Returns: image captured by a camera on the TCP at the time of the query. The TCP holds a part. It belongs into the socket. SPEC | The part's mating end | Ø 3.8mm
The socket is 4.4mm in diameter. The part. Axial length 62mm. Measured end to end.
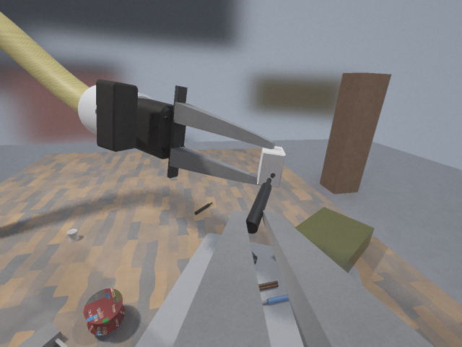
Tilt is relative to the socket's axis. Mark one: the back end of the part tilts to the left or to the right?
left

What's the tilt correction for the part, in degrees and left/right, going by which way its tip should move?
12° left

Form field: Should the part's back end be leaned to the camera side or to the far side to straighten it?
The back end should be leaned 7° to the camera side.

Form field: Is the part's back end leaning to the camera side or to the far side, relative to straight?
The back end leans 7° to the far side.

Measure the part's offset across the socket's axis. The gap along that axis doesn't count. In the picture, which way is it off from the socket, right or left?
left

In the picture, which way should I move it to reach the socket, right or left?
right
